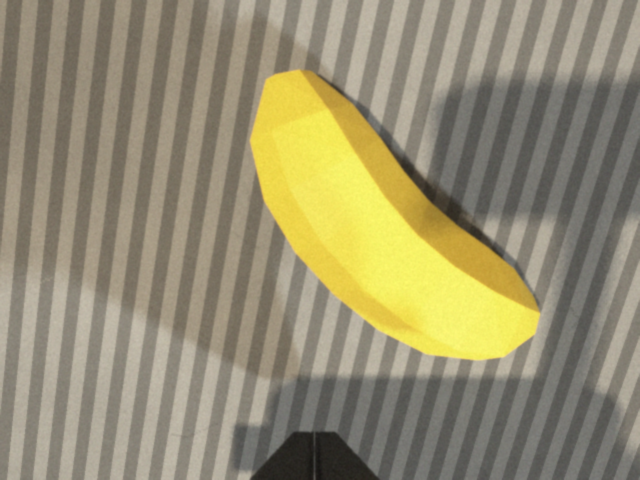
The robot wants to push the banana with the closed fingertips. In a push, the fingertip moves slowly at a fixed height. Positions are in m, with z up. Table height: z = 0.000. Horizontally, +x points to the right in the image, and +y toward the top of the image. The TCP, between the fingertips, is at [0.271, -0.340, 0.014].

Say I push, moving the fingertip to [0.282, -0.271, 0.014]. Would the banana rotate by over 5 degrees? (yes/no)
yes

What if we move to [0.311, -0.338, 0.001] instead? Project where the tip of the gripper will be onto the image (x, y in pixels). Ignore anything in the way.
[442, 408]
